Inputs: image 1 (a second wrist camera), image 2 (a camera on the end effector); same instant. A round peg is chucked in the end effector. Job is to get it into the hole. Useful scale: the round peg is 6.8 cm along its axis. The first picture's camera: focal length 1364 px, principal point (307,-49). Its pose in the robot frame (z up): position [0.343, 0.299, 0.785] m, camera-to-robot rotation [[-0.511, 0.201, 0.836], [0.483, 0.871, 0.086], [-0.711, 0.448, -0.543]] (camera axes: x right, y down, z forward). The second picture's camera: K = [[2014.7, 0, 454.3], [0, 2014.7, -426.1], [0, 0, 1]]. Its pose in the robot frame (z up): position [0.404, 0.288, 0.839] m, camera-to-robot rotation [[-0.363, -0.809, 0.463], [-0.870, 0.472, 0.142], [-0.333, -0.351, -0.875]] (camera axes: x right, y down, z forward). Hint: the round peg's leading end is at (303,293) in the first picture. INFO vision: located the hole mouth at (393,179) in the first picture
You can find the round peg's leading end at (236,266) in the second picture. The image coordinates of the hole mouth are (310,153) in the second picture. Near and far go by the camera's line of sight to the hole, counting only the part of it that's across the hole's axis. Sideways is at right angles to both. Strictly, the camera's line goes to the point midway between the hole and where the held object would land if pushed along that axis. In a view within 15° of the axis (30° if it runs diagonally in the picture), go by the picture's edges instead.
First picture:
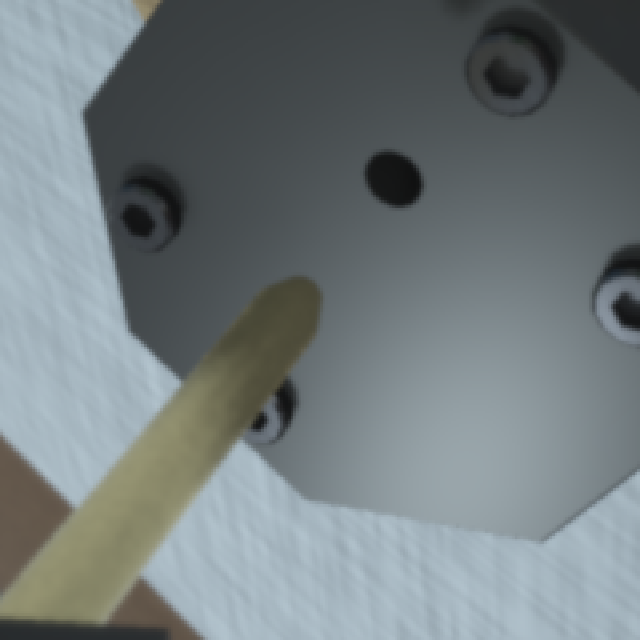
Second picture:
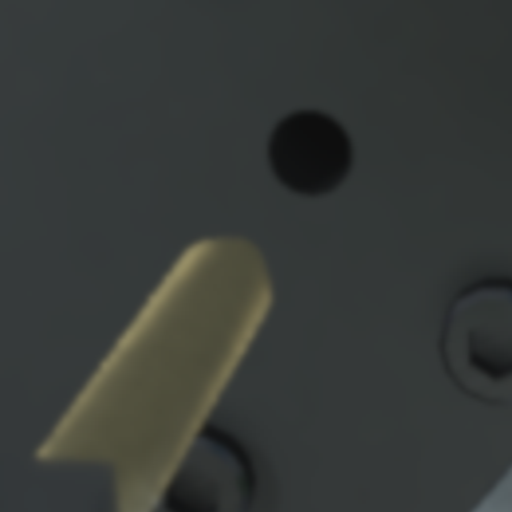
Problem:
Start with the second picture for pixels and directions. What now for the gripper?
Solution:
It's lined up and straight, so push it straight in.
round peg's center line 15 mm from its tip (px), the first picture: (198,427)
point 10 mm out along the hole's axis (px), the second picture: (270,214)
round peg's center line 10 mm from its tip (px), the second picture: (180,351)
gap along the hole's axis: 17.2 mm
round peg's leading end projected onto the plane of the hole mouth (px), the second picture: (310,152)
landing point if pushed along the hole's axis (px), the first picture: (393,179)
